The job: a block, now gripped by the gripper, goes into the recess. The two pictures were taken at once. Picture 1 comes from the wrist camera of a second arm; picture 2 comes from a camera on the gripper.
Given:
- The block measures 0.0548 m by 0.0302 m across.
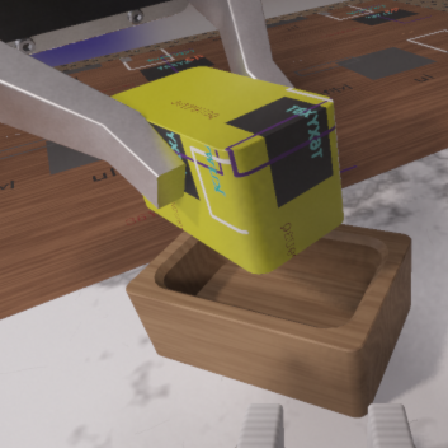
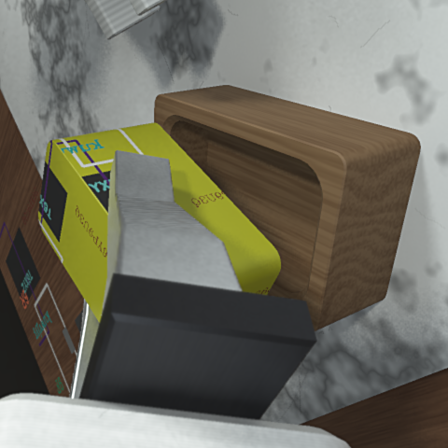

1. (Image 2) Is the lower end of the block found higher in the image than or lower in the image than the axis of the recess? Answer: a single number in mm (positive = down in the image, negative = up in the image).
3.7

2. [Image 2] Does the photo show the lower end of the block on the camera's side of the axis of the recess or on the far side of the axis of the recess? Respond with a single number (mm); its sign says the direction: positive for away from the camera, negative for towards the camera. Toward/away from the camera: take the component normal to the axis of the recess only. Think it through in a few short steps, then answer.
Image 2: leading end at [194, 224], recess at [225, 201]
Image 1: leading end at [239, 210], recess at [270, 261]
Let g be the gap along the axis, d the offset away from image 2's camera, and s the offset downward in image 2
s ≈ 3.7 mm
In image 2 it looks 9.2 mm out along the axis: 0.77 g + 0.63 d - 0.01 s = 9.2
In image 1 it looks -5.1 mm across the axis (right is positive): 1.0 d + 0.1 s = -5.1
Solving: g = 16.5 mm, d = -5.5 mm
Answer: -5.5

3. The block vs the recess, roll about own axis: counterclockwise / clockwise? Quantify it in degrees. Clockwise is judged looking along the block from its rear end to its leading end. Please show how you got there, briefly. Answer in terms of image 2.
Across its leading end, its midline runs from [139, 160] to [262, 304]
Matched to the recess, that would run from [135, 190] to [272, 270]
So it's rolled about 21° clockwise
Answer: Clockwise, 21 deg
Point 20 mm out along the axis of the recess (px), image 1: [257, 202]
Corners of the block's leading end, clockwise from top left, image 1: [141, 203], [224, 162], [351, 217], [260, 280]
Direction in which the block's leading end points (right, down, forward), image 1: [0.10, 0.77, 0.63]
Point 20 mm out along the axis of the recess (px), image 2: [167, 217]
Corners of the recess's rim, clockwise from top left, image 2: [165, 117], [319, 175], [299, 304], [161, 219]
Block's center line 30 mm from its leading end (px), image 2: [92, 254]
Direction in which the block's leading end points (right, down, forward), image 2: [0.85, -0.23, 0.48]
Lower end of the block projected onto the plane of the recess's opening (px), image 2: [241, 211]
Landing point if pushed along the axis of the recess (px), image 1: [251, 257]
